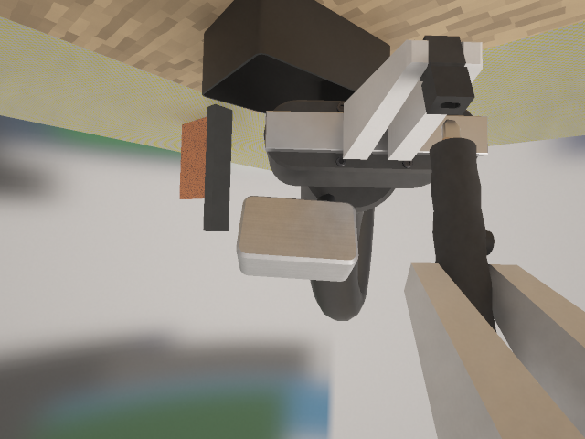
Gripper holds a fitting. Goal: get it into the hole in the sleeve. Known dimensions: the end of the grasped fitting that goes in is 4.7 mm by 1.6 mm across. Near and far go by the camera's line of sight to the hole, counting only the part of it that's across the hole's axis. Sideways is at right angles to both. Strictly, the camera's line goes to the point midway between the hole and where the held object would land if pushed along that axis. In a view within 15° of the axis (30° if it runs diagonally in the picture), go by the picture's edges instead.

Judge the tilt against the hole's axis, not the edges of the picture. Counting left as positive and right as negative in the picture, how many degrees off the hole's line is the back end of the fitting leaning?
5°

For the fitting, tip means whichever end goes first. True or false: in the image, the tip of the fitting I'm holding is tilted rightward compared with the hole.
True

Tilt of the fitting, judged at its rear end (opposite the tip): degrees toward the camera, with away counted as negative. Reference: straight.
4°

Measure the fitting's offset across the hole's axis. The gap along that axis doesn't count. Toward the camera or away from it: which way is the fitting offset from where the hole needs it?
Away

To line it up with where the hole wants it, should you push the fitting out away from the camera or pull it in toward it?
Pull in

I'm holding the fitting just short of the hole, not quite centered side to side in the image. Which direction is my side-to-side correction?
Rightward.
